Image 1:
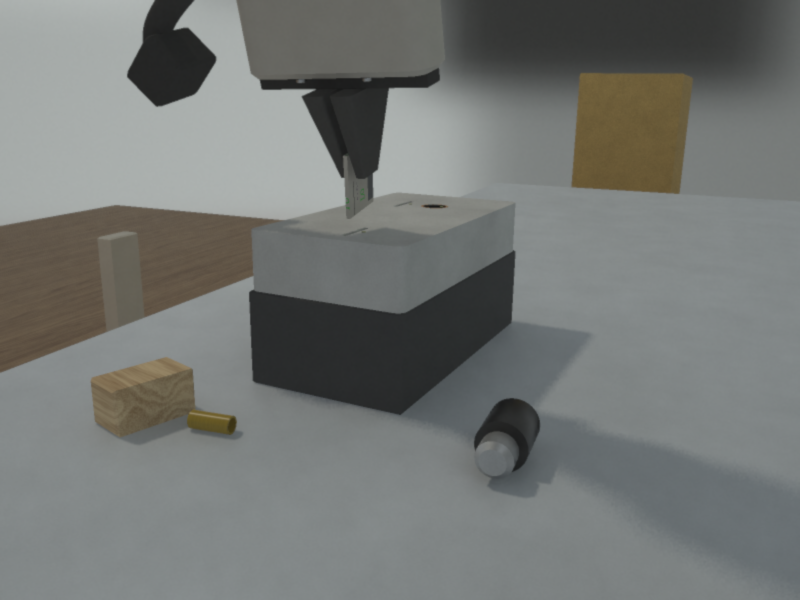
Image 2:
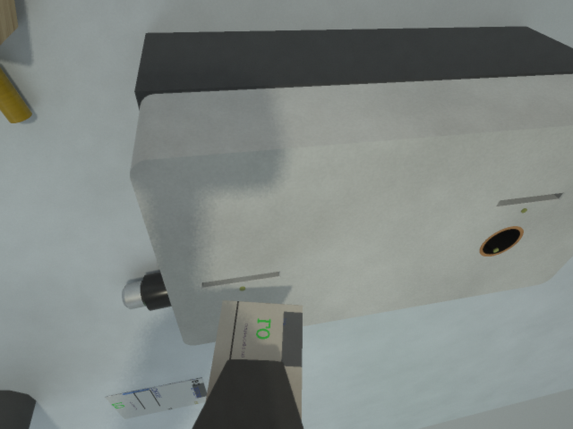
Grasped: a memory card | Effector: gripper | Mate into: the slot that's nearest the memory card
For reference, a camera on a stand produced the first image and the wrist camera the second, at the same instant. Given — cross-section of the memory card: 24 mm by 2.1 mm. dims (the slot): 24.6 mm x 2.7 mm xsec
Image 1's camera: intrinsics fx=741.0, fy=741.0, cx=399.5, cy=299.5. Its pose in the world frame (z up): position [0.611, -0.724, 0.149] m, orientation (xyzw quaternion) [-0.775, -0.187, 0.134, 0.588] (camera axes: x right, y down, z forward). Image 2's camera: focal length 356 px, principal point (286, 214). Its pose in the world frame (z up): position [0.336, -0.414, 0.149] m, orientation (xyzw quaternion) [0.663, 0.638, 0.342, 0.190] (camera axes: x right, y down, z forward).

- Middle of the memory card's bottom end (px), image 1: (360, 209)
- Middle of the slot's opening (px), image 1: (355, 231)
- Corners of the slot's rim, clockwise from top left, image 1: (340, 235), (365, 227), (370, 227), (345, 235)
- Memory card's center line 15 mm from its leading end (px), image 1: (359, 181)
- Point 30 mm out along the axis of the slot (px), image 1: (355, 170)
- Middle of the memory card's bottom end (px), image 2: (262, 304)
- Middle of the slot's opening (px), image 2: (241, 280)
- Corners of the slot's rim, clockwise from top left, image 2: (201, 283), (279, 272), (279, 277), (202, 288)
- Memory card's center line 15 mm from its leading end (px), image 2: (258, 354)
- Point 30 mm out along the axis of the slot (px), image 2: (256, 373)
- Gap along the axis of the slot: 10.0 mm
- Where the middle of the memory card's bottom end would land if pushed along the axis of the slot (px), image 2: (257, 277)
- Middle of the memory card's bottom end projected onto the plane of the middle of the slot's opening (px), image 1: (360, 229)
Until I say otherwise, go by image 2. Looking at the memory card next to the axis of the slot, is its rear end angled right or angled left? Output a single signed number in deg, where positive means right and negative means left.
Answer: -14.6
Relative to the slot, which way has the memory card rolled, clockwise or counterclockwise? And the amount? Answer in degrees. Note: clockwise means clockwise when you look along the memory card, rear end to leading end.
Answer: 0.0 degrees
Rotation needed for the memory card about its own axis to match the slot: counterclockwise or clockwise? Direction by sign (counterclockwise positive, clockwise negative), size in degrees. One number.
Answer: 0.0
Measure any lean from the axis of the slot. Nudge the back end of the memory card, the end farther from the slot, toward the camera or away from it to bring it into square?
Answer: Toward the camera
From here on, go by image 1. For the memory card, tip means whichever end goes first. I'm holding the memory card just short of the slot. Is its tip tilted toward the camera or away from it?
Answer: Away from the camera.
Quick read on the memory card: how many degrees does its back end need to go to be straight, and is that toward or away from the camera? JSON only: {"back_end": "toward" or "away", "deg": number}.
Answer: {"back_end": "away", "deg": 15.1}
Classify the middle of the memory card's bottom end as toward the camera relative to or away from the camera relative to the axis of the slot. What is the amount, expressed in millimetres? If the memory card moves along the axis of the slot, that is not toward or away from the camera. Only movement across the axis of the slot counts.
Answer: Away, 4.6 mm
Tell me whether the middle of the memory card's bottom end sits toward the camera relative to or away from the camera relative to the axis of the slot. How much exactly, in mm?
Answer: Away, 4.6 mm
